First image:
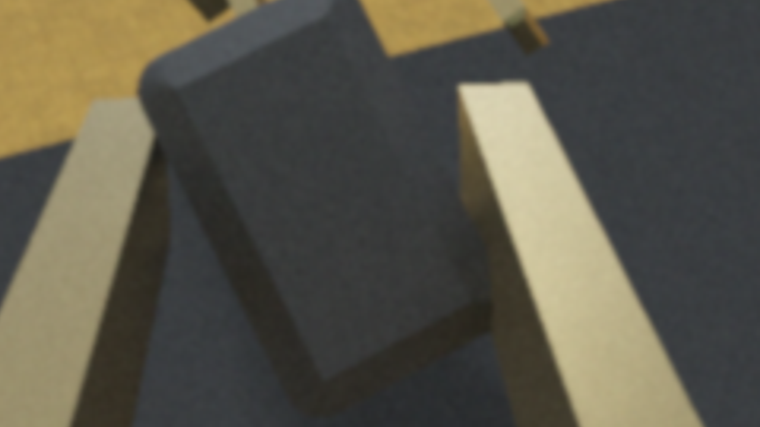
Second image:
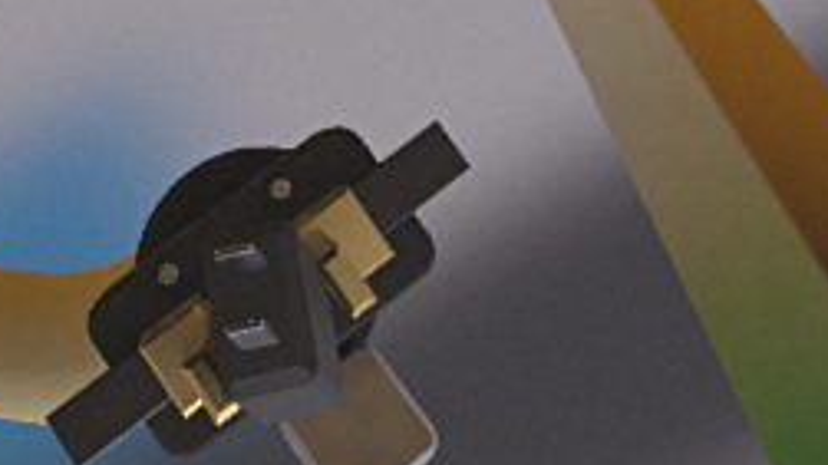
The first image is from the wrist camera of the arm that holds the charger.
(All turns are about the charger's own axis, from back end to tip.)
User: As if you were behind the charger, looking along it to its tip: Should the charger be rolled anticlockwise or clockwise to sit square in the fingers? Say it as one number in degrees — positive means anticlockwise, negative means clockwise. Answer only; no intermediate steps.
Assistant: -25

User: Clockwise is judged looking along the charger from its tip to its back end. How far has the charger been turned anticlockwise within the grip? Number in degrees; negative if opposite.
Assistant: -25

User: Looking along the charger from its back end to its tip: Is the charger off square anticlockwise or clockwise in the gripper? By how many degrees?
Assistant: 25 degrees anticlockwise

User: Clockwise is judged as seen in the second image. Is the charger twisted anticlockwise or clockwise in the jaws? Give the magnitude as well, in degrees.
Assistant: 25 degrees clockwise
